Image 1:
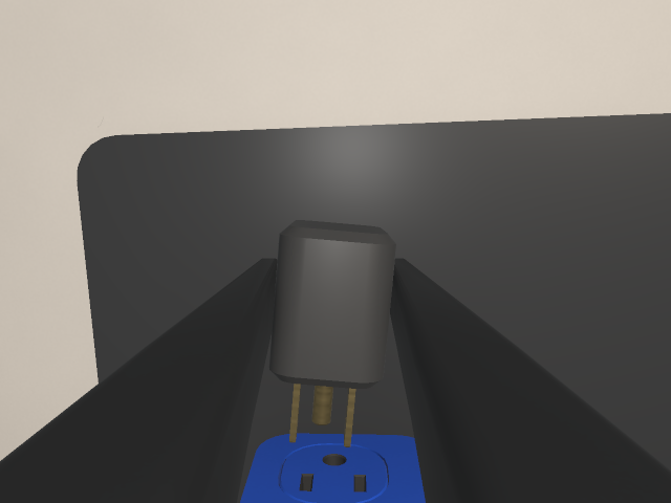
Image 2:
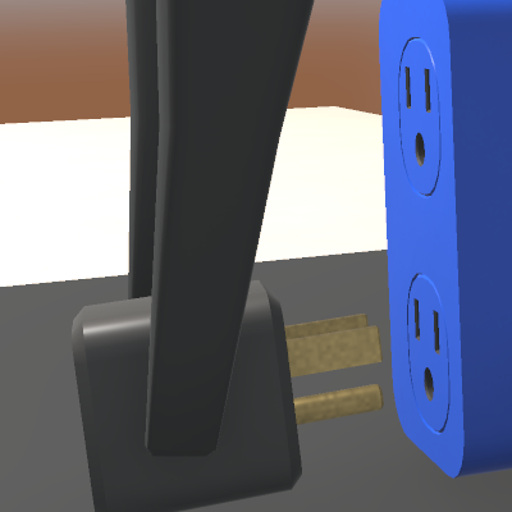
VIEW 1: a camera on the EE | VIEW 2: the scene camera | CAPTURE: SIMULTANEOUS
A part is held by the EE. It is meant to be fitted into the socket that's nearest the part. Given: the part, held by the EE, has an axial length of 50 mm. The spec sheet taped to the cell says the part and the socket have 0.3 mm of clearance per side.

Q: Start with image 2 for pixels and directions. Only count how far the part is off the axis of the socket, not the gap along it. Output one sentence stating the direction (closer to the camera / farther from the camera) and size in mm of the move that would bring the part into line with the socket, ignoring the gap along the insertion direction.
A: Move it 3 mm farther from the camera.
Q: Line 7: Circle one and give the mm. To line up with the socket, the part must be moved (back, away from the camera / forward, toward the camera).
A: Back, away from the camera, 3 mm
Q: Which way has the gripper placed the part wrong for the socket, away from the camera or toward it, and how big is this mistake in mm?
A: Toward the camera, 3 mm.
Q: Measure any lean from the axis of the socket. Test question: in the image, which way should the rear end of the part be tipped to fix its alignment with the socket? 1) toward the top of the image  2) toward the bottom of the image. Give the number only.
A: 1
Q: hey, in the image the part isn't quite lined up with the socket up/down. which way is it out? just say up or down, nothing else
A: down
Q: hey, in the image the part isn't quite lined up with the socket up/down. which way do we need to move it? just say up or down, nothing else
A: up
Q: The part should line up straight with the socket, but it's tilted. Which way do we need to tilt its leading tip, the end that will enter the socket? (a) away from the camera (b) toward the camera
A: a
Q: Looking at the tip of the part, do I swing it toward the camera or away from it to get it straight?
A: Away
